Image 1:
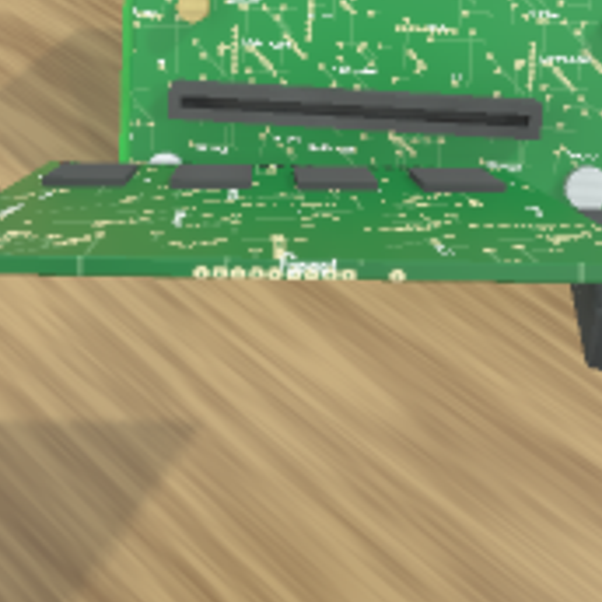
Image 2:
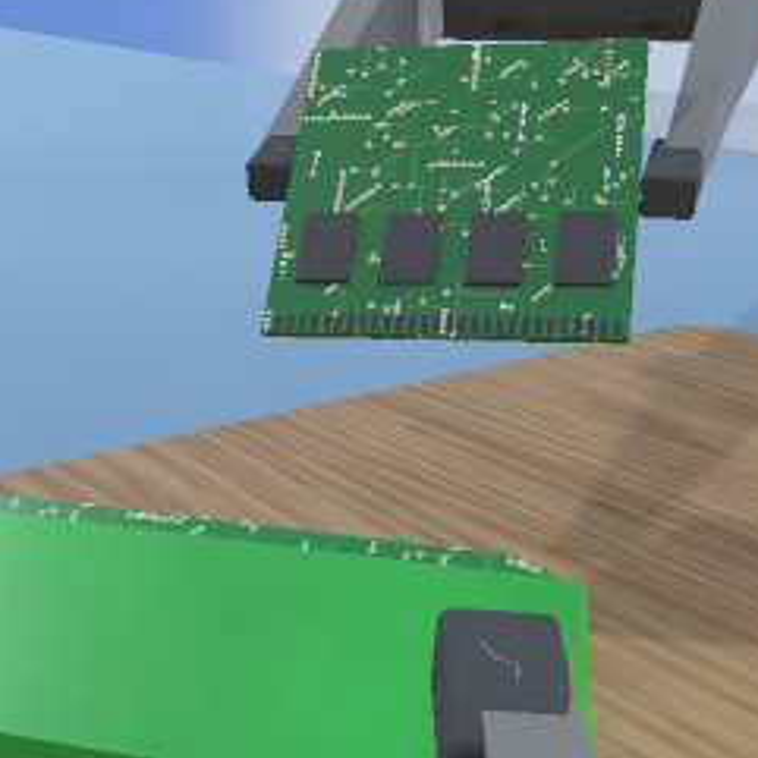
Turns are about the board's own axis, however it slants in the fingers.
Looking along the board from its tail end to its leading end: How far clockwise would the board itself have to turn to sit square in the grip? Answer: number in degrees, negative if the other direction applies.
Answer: 2
